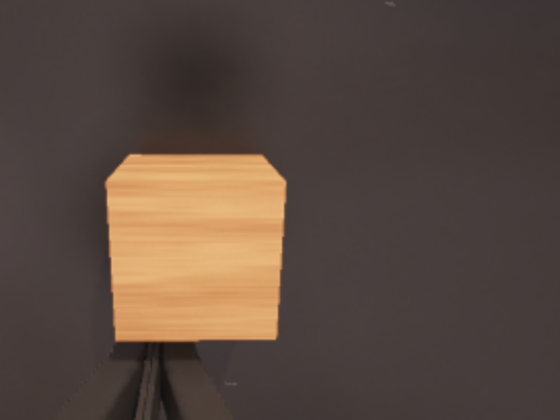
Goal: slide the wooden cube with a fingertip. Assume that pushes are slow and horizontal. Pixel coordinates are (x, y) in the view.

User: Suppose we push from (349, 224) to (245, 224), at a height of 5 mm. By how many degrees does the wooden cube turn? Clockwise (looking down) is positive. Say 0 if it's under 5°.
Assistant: 0
